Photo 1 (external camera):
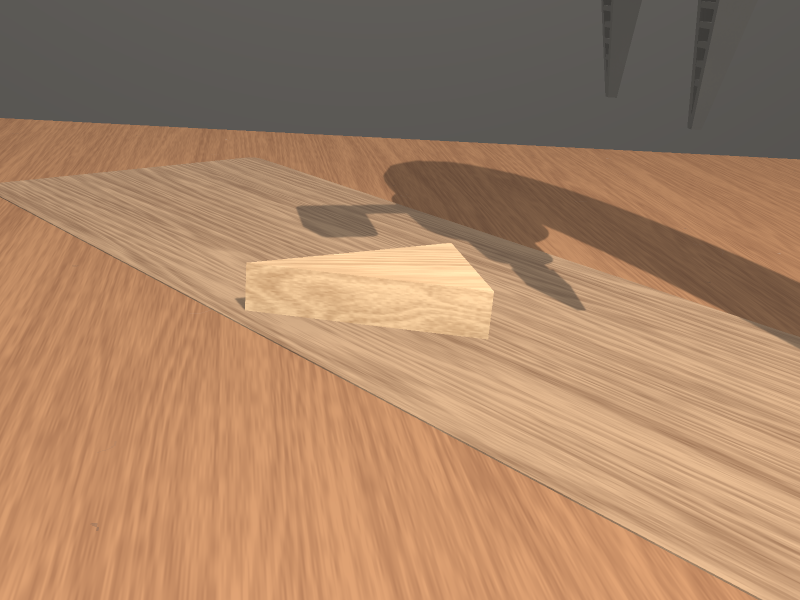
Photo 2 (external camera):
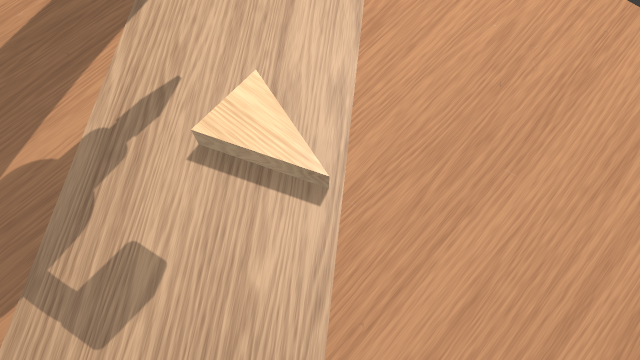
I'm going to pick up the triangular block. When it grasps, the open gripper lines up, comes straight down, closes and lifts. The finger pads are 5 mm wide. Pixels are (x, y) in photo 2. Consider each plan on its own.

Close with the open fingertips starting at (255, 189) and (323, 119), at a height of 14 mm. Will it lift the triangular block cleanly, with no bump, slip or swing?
Yes

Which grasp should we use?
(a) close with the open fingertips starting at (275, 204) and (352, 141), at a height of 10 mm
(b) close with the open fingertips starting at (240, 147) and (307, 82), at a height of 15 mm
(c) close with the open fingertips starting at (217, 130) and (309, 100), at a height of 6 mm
(a)

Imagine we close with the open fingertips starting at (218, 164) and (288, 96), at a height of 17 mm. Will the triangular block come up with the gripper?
Yes

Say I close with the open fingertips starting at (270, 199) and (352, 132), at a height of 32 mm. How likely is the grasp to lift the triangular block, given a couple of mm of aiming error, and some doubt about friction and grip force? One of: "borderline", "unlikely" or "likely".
unlikely
